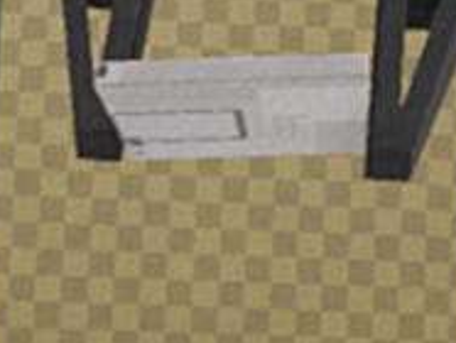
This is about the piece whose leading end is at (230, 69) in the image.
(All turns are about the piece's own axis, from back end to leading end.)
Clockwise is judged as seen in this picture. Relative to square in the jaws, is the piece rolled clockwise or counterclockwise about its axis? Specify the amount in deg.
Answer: Counterclockwise, 6 deg
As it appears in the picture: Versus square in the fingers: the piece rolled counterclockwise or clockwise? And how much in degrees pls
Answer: Counterclockwise, 6 deg
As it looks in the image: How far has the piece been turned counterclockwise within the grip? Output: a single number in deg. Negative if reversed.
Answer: 6
